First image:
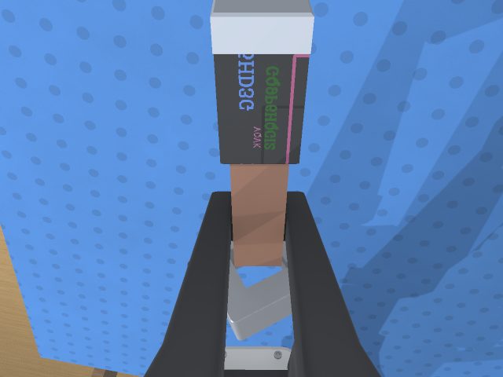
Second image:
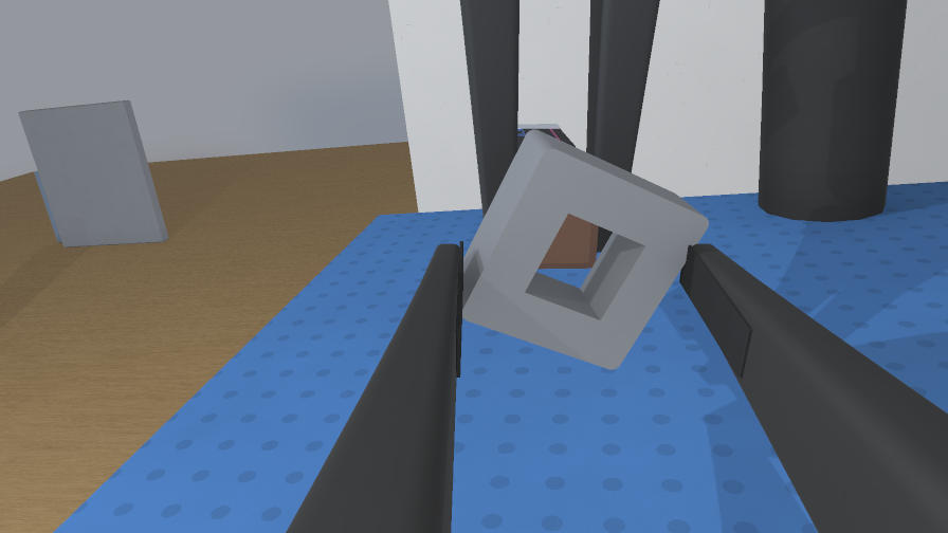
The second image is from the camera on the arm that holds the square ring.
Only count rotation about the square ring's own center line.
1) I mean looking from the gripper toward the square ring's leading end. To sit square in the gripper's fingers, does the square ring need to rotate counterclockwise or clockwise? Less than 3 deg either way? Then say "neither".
Counterclockwise
